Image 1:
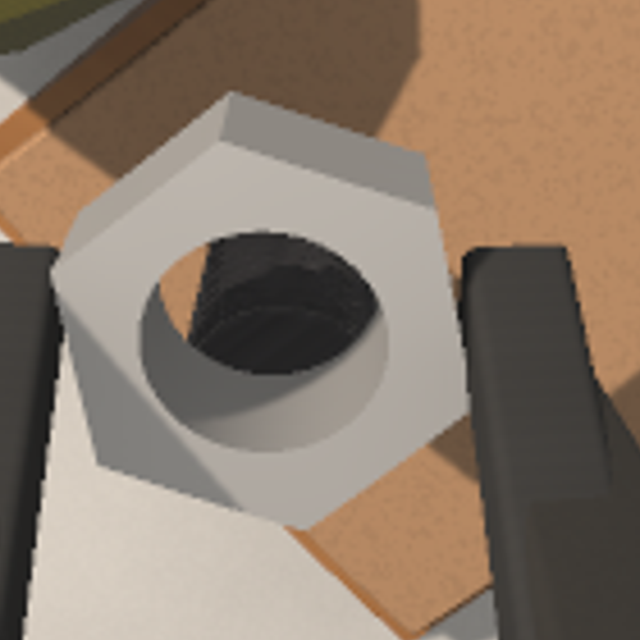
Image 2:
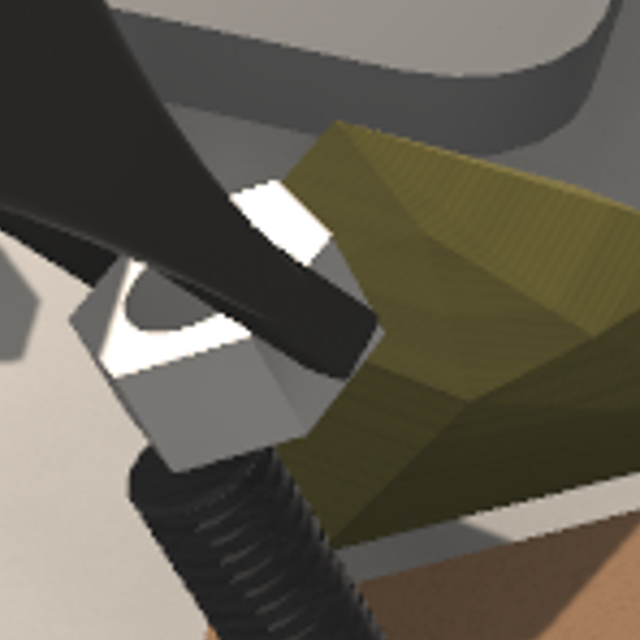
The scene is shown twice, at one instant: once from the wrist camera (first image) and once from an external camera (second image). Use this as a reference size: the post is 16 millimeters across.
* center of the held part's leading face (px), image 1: (270, 276)
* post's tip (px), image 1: (280, 400)
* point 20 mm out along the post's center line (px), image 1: (272, 521)
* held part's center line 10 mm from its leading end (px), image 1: (265, 325)
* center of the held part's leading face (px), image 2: (254, 375)
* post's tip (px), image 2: (192, 456)
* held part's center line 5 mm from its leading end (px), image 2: (233, 340)
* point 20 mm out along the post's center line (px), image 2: (103, 312)
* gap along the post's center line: 1.3 mm
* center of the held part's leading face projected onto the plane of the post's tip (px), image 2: (259, 385)
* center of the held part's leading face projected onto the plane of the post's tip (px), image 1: (270, 270)
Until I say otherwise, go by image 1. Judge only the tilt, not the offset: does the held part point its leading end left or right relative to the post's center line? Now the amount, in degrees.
0 degrees
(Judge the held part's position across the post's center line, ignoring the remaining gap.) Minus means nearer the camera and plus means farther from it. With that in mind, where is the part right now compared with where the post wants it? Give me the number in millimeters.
-10.9 mm
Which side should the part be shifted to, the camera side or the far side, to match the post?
The far side, 10.9 mm.
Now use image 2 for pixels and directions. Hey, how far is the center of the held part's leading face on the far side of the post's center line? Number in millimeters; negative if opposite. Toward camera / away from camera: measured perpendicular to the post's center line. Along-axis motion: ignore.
+5.2
